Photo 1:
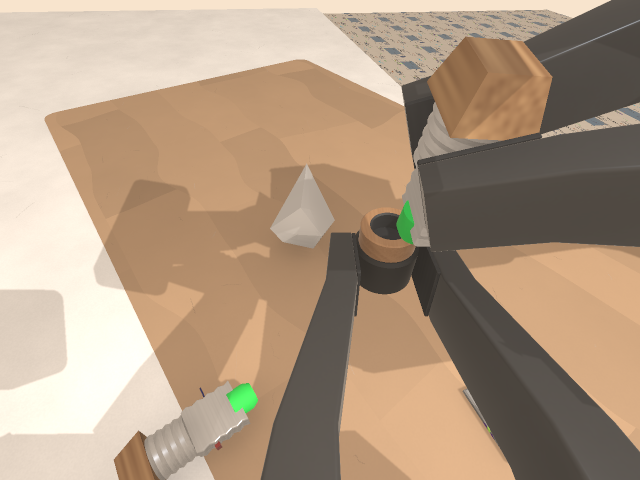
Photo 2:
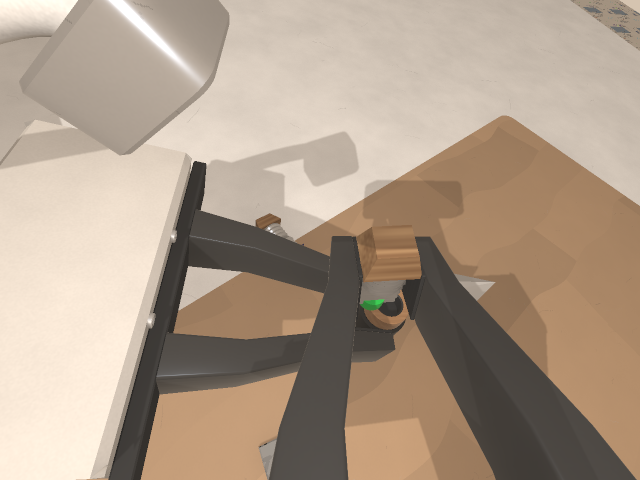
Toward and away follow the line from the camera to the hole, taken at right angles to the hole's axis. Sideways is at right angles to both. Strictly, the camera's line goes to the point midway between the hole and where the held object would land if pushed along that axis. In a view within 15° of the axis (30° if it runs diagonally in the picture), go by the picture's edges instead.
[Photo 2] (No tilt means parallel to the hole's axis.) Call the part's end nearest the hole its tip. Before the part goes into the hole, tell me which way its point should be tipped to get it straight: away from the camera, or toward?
Toward

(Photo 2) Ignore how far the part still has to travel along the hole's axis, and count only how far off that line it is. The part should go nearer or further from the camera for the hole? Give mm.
Further, 10.3 mm.

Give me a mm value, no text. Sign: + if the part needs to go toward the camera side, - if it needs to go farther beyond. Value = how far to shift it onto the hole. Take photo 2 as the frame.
-10.3

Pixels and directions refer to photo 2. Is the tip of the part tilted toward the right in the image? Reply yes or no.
yes

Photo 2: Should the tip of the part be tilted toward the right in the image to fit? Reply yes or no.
no

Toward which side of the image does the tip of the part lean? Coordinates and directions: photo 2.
Right

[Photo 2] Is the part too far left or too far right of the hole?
left
